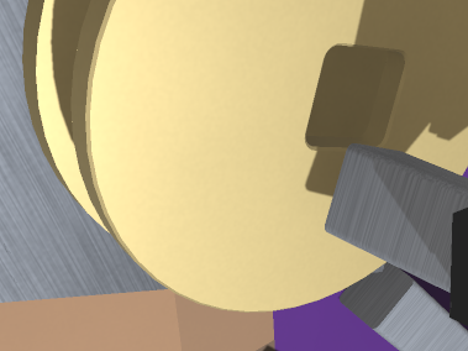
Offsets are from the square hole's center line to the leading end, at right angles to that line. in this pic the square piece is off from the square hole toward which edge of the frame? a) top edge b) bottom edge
b
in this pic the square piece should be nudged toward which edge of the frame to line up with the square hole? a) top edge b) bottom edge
a
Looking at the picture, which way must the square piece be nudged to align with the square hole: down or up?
Up
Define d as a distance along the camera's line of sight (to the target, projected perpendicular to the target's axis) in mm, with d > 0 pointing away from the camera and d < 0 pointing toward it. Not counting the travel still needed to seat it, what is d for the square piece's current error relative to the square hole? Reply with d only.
4.9
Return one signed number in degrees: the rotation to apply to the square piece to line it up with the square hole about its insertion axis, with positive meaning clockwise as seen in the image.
-8
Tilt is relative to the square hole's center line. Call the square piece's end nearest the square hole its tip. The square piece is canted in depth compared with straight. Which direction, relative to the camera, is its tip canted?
Toward the camera
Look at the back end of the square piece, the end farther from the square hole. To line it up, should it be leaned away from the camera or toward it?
Toward it
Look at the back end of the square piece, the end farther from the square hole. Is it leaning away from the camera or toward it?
Away
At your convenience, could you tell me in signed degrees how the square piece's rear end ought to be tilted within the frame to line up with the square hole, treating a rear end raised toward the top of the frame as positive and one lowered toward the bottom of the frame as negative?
-8°
